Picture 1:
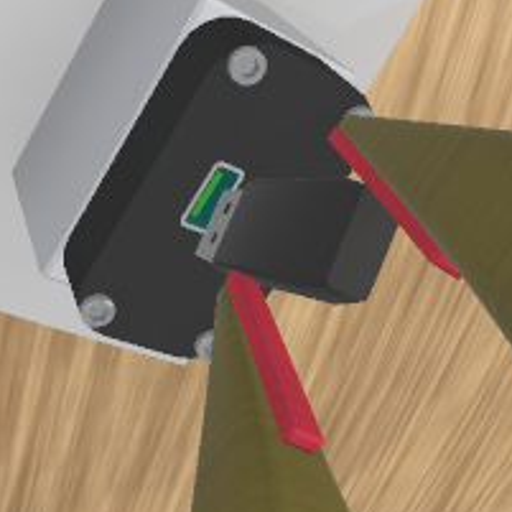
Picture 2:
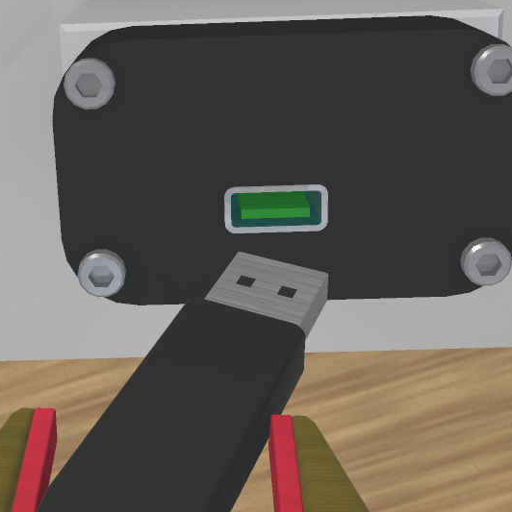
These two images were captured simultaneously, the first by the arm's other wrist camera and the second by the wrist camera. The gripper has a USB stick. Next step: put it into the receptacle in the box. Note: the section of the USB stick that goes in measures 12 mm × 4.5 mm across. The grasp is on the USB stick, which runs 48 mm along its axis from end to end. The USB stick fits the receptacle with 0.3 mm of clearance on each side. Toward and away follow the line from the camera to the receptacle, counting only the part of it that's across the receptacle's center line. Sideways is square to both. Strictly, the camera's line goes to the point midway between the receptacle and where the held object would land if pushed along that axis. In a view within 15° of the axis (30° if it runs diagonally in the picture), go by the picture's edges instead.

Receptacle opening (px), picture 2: (276, 209)
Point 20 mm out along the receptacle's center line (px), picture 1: (251, 258)
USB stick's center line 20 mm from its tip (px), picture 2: (218, 377)
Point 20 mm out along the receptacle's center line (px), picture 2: (291, 263)
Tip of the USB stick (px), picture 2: (282, 275)
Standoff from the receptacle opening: 13.5 mm
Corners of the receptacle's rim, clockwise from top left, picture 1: (218, 165), (240, 174), (205, 229), (183, 221)
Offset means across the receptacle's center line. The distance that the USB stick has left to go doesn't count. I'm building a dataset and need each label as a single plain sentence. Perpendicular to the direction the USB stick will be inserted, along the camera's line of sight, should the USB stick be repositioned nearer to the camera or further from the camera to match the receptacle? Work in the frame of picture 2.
It should be repositioned nearer to the camera.
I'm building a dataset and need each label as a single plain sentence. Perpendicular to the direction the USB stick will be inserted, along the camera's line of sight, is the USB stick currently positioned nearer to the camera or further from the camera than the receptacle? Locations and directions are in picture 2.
It is positioned further from the camera.
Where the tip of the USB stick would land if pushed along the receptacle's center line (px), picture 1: (194, 188)
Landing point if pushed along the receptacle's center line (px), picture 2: (272, 237)
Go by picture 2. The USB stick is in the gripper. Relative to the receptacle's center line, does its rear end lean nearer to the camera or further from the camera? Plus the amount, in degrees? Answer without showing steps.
Further, 6.9°
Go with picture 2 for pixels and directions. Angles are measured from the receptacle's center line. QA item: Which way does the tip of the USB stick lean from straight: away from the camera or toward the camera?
The tip leans 6.9° toward the camera.
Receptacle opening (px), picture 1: (212, 198)
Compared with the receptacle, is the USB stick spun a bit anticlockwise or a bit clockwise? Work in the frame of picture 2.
clockwise
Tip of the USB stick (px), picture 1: (220, 227)
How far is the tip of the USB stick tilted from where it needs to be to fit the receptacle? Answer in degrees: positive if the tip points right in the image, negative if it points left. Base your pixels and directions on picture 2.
+28.2°
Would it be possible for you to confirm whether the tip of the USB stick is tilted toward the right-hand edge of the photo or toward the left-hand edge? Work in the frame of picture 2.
It is tilted toward the right-hand edge.
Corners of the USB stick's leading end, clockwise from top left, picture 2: (238, 250), (329, 272), (327, 301), (238, 278)
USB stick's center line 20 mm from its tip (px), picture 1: (268, 233)
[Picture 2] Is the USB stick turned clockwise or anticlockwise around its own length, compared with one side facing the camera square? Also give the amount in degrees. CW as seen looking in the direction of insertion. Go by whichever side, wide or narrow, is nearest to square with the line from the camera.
Anticlockwise, 23.9°
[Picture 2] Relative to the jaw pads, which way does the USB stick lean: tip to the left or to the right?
Right
